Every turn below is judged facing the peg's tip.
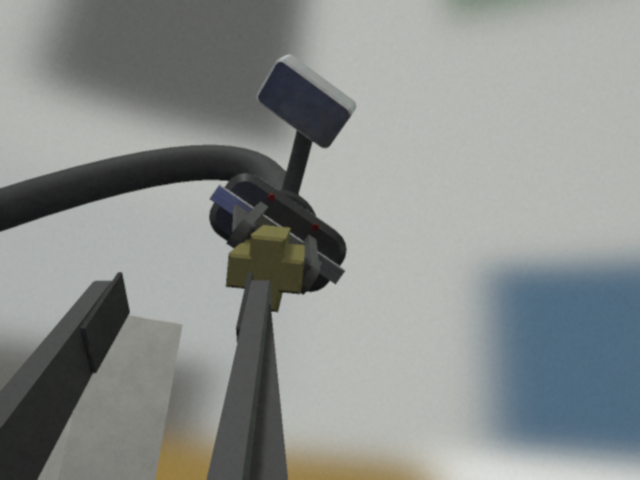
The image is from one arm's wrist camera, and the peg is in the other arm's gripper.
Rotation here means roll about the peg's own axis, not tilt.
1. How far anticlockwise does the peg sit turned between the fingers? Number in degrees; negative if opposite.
29
